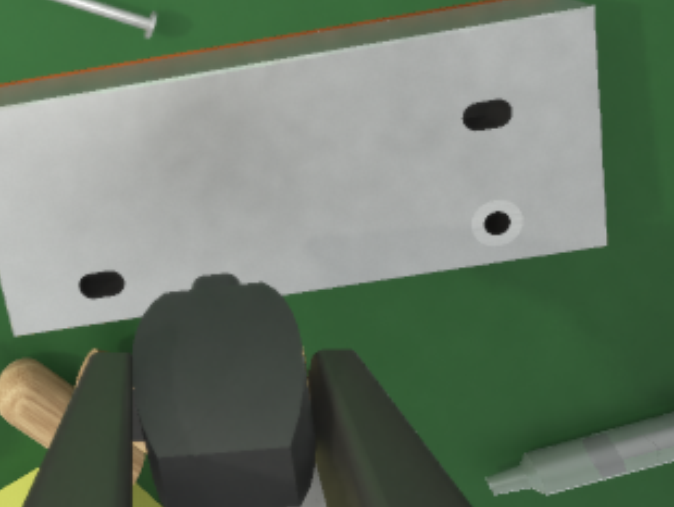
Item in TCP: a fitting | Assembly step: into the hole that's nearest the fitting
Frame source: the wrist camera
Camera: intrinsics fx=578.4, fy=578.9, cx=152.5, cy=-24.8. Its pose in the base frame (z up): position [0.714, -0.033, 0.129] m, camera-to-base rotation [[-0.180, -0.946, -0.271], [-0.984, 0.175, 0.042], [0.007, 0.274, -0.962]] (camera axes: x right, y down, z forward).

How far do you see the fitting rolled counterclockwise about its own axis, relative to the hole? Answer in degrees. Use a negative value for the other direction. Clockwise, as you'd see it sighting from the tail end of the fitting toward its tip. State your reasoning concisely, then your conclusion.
Across its tip, its midline runs from (193, 288) to (239, 283)
Matched to the hole, that would run from (193, 288) to (239, 283)
So it's rolled about 0°
=> 0

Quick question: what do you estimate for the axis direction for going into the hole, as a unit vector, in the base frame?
[-0.11, 0.00, -0.99]

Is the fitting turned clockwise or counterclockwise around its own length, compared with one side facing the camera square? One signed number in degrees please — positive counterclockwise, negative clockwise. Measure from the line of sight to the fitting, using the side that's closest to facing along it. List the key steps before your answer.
Across its tip, its midline runs from (193, 288) to (239, 283)
Square to the camera, that would run from (192, 286) to (239, 285)
So it's rolled about 6° counterclockwise
=> 6

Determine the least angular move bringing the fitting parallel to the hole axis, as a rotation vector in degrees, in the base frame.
[3, 2, 0]

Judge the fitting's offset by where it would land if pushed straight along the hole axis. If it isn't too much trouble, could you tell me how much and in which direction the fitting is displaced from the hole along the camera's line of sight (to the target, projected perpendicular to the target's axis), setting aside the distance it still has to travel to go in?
15.4 mm toward the camera

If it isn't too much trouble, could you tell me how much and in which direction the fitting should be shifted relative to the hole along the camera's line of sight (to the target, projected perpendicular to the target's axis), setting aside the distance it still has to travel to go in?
15.4 mm away from the camera

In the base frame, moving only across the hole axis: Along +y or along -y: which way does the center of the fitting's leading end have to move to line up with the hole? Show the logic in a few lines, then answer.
Move right ≈ -24.2 mm, along [-0.19, -0.98, 0.02]
Move farther from the camera ≈ 15.4 mm, along [-0.98, 0.19, 0.10]
y: -24.2 × -0.98 + 15.4 × 0.19 = 26.6 mm
=> +y

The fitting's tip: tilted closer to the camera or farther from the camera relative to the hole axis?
Closer

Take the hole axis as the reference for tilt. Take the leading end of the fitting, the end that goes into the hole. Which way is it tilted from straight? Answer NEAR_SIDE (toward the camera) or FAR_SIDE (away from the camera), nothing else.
NEAR_SIDE

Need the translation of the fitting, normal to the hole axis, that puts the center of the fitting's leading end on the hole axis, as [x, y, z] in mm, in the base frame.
[-10.4, 26.7, 1.1]

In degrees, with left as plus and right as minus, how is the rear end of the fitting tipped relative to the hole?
+3°

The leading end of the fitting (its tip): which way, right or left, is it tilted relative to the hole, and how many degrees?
Right, 3°

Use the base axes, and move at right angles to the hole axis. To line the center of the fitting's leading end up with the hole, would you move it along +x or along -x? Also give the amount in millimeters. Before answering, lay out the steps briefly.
Move right ≈ -24.2 mm, along [-0.19, -0.98, 0.02]
Move farther from the camera ≈ 15.4 mm, along [-0.98, 0.19, 0.10]
x: -24.2 × -0.19 + 15.4 × -0.98 = -10.5 mm
=> 10.5 mm -x
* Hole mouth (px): (101, 284)
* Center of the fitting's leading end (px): (216, 285)
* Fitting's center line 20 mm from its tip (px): (222, 378)
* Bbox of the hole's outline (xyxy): [78, 270, 124, 298]
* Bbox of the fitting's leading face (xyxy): [192, 273, 239, 298]
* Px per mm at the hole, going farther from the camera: 3.9
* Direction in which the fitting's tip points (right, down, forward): [0.06, -0.22, 0.97]
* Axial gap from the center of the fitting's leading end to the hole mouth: 19.3 mm
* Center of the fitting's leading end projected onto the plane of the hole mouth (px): (208, 226)
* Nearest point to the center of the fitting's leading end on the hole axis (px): (92, 352)
